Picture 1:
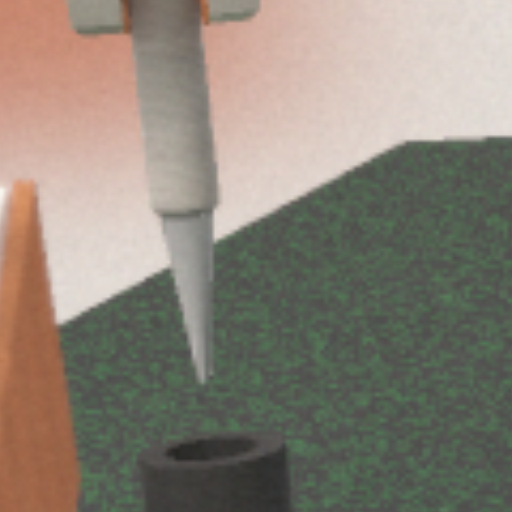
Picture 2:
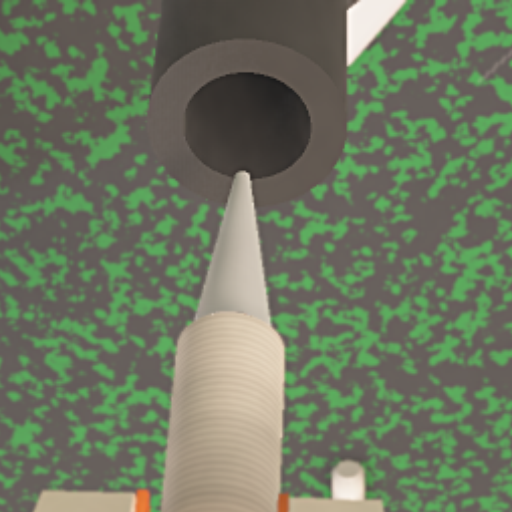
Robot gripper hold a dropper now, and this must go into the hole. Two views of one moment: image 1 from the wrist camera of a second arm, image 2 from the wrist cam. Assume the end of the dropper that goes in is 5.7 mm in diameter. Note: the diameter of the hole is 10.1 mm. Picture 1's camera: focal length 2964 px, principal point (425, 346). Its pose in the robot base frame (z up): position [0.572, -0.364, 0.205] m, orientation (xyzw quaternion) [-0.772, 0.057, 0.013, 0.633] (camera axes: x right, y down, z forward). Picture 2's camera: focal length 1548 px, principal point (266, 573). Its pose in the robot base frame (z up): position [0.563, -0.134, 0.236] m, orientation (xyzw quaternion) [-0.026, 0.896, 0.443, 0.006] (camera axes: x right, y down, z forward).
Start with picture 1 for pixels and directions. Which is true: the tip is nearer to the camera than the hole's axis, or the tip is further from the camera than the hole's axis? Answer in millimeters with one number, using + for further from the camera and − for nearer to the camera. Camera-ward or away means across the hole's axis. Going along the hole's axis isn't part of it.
-1
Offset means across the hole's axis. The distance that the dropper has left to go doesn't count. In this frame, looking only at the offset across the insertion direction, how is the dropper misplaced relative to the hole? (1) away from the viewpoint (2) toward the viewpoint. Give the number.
2
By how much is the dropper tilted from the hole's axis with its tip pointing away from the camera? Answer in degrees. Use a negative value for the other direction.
0
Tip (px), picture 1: (204, 380)
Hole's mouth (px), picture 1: (211, 448)
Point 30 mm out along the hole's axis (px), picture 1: (180, 167)
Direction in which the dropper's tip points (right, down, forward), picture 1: [0.09, 0.98, 0.20]
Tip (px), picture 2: (242, 177)
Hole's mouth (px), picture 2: (247, 127)
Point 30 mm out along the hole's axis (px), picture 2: (228, 405)
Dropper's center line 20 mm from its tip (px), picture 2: (229, 367)
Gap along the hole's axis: 8 mm
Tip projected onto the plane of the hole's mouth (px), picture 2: (246, 115)
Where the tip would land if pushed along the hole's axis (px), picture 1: (212, 451)
